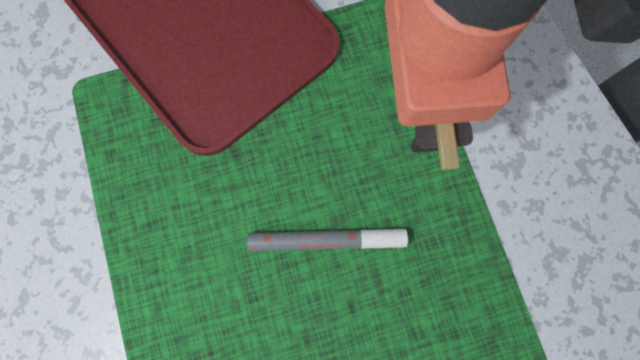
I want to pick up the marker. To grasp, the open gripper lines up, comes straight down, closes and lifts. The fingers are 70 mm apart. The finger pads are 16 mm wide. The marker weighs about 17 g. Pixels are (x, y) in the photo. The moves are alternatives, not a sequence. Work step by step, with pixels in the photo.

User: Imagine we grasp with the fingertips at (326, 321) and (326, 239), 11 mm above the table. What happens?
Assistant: Way in: a finger hits the marker at (336, 238).
Answer: A finger hits the marker on the way in.

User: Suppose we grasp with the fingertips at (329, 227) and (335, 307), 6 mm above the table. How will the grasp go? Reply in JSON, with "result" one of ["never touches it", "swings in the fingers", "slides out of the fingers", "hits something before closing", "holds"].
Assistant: Way in: clear.
The fingers overlap it by 10 mm from their tips.
Width at the pads: 15 mm
Once gripped, the pads press on it head-on.
Weight: about 17 g
Center of mass: (327, 240), 2 mm horizontally from the middle of where it's gripped
The pads can hold that.
Answer: {"result": "holds"}

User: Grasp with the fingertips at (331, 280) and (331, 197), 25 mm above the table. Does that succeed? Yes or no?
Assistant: Way in: clear.
Between the pads: nothing. They close 9 mm short of it.
Answer: No

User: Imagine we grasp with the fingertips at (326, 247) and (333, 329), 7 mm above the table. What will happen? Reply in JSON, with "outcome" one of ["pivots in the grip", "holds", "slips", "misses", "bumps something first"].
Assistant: Way in: a finger hits the marker at (316, 239).
Answer: {"outcome": "bumps something first"}

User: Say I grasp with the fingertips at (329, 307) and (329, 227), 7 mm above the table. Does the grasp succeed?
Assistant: Way in: clear.
The fingers overlap it by 9 mm from their tips.
Width at the pads: 15 mm
Once gripped, the pads press on it head-on.
Weight: about 17 g
Center of mass: (327, 240), 2 mm horizontally from the middle of where it's gripped
The pads can hold that.
Answer: Yes
